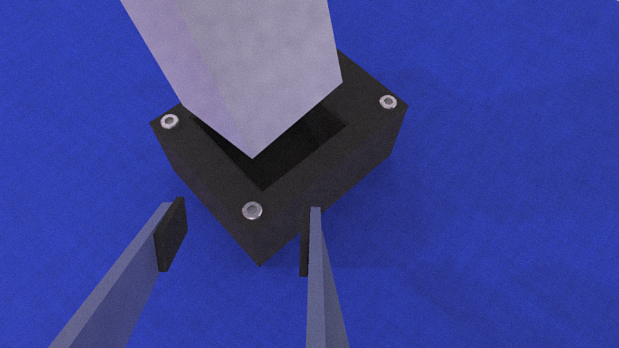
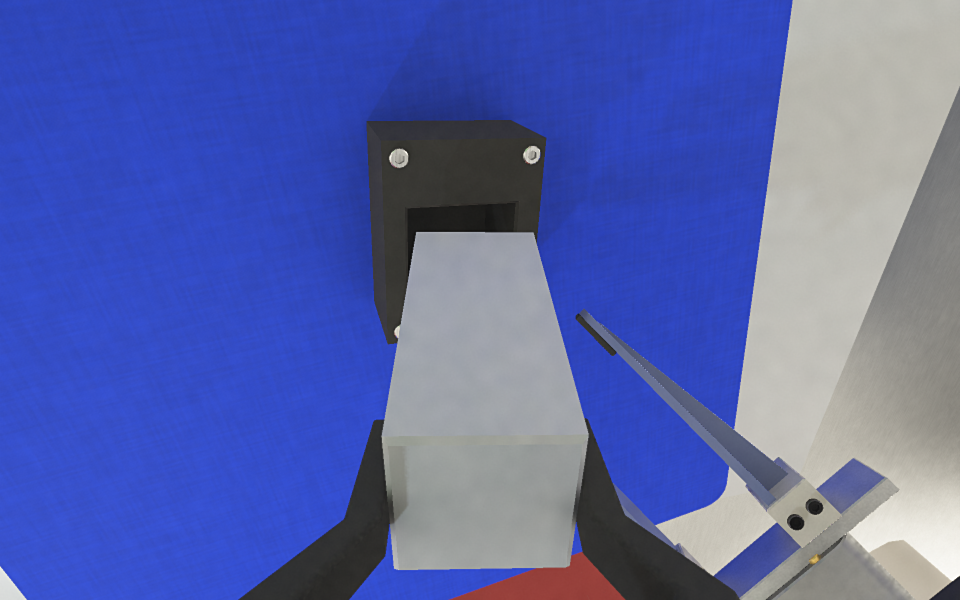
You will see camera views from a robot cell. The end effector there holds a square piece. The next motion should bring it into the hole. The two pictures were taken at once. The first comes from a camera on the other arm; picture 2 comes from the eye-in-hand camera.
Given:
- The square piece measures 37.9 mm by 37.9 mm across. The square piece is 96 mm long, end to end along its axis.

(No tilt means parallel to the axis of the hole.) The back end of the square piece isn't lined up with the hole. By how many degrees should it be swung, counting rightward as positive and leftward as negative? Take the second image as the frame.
+16°

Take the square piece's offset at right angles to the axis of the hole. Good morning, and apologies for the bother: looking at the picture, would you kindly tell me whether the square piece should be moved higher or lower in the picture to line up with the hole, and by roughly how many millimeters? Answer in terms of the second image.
Higher, by 2.3 mm

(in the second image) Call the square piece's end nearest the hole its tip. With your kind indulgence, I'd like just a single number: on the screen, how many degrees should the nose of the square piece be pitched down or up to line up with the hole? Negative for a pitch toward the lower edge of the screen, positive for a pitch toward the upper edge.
-3°

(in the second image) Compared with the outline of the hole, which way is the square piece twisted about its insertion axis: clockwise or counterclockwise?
It's twisted counterclockwise.

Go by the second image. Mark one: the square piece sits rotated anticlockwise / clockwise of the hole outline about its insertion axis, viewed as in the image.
anticlockwise

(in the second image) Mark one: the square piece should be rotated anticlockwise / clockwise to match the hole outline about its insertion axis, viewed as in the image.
clockwise
